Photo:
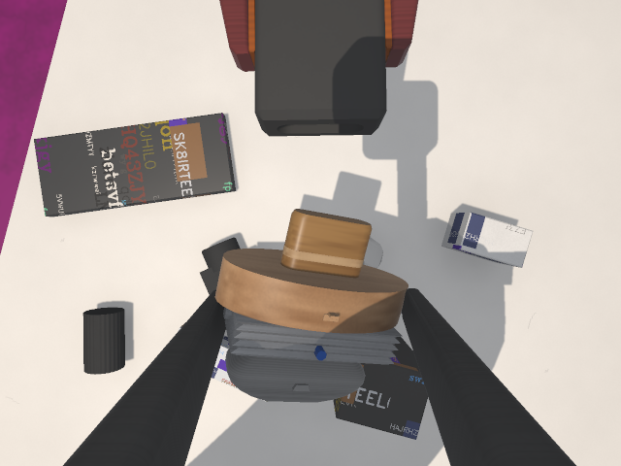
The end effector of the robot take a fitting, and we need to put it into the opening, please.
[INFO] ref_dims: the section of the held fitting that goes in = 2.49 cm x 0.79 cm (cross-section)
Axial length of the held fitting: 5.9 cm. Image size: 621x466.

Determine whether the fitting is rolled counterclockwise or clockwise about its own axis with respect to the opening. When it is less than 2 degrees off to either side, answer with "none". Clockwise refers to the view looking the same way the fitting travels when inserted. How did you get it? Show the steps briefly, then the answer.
Across its tip, its midline runs from [295, 210] to [369, 223]
Matched to the opening, that would run from [294, 207] to [372, 226]
So it's rolled about 19° clockwise
Answer: clockwise
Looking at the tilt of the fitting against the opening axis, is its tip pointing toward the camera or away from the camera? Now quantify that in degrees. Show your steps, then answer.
If it were straight, the fitting would be seen about 84° from end-on
It's seen about 99° from end-on
Its tail end leans 99 - 84 = 15° away from the camera, so its tip points toward the camera
Answer: 15 degrees toward
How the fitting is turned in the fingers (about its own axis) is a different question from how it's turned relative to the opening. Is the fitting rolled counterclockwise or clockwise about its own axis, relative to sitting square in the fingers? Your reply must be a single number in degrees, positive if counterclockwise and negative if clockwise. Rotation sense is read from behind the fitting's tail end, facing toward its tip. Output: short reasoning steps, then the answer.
Across its tip, its midline runs from [295, 210] to [369, 223]
Square in the fingers, that would run from [294, 208] to [372, 226]
So it's rolled about 17° clockwise
Answer: -17
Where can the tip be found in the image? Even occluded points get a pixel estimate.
[333, 217]
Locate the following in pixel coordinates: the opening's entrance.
[320, 128]
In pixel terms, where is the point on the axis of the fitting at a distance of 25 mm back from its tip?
[313, 296]
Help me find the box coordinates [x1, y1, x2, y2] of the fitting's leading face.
[294, 208, 371, 225]
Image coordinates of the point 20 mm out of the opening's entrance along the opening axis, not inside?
[320, 196]
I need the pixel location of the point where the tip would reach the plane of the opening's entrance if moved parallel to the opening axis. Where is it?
[332, 128]
